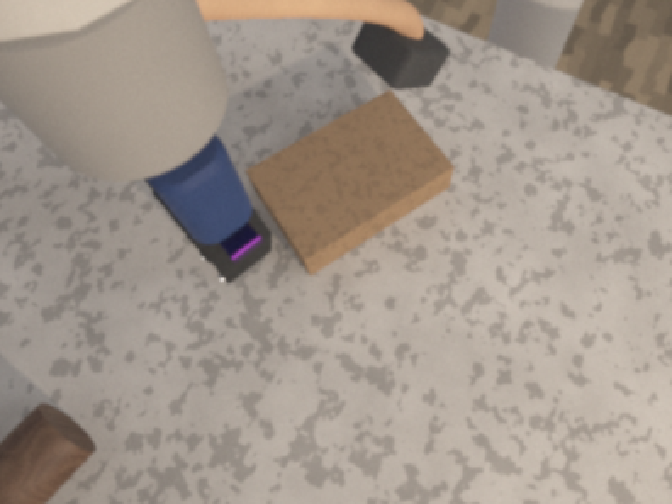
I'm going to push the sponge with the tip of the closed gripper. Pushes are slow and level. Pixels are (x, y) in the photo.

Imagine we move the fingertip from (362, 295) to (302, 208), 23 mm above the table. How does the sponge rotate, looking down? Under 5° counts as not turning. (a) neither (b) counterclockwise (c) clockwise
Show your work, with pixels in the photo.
In the photo, it goes mostly up.
The center of mass is at (351, 179). Projected to the push's height, it's at (351, 172).
The push's line passes left of the center of mass.
Pushing up, left of the center of mass, turns it clockwise.
Answer: c
